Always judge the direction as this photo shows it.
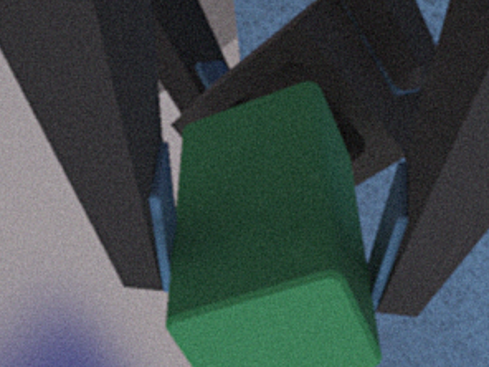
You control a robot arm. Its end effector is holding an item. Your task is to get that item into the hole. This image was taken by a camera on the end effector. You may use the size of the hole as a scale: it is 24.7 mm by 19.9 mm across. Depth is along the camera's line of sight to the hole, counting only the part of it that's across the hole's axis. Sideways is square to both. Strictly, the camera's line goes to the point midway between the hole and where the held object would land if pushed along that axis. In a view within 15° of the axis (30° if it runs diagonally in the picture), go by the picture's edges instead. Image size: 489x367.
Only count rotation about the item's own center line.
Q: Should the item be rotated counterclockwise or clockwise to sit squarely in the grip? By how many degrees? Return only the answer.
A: 25 deg clockwise

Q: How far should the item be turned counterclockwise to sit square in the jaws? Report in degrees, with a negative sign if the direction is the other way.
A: -25
